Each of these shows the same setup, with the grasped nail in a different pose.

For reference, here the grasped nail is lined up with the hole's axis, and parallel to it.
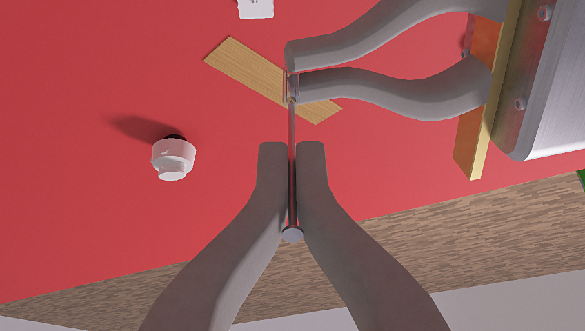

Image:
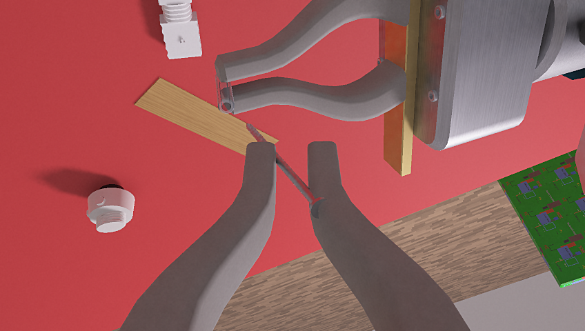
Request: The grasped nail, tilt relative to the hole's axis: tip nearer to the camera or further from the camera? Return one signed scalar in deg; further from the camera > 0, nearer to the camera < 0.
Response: 6

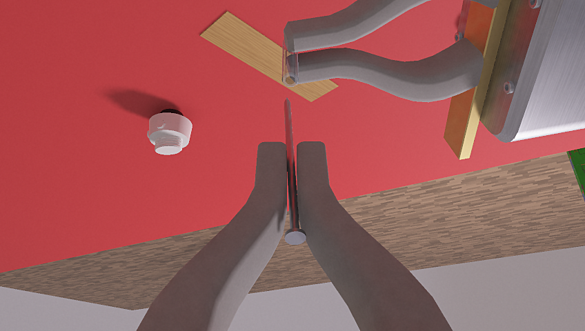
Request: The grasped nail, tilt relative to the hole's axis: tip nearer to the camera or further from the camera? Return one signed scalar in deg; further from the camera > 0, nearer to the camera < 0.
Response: 1

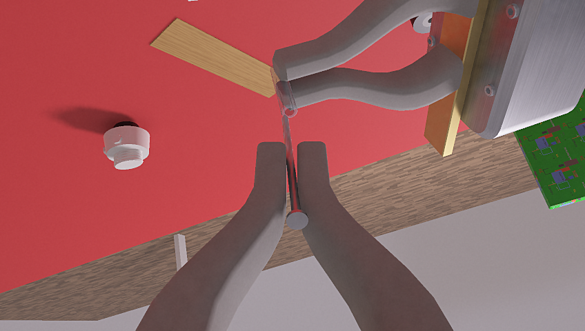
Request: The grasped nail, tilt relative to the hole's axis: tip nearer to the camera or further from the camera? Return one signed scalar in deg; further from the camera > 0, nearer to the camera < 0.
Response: 16

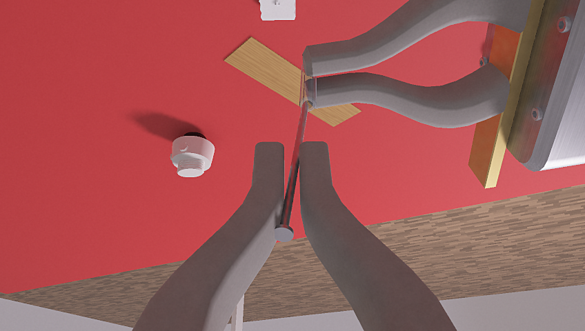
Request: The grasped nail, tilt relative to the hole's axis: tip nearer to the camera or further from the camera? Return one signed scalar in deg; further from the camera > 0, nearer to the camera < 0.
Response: 0

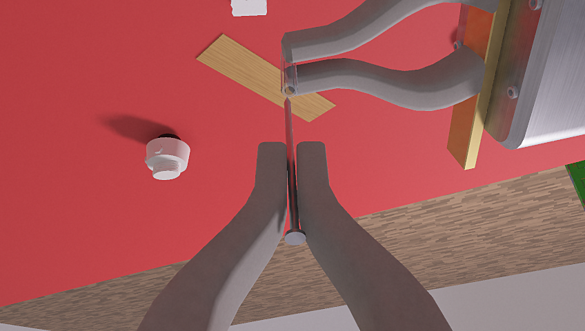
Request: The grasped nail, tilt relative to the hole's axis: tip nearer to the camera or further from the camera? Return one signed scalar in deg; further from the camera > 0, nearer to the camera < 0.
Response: -3

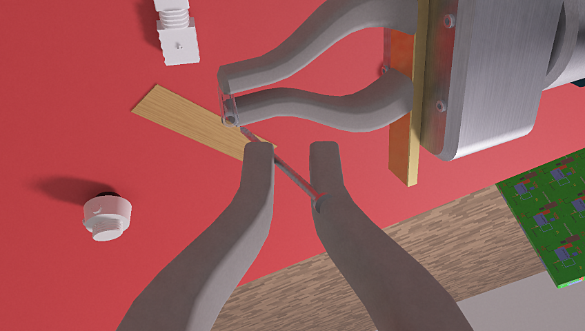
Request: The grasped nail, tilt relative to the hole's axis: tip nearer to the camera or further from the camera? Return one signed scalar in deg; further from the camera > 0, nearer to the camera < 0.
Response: 8

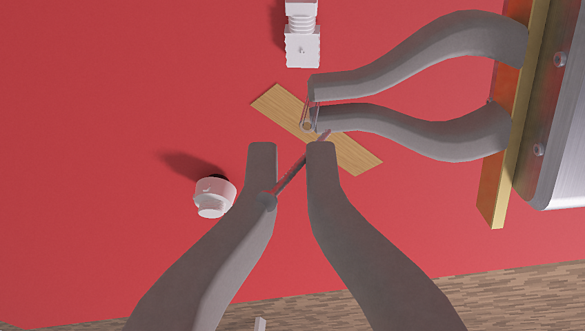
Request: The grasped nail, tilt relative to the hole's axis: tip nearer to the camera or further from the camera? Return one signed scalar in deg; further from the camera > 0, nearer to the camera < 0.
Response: 9
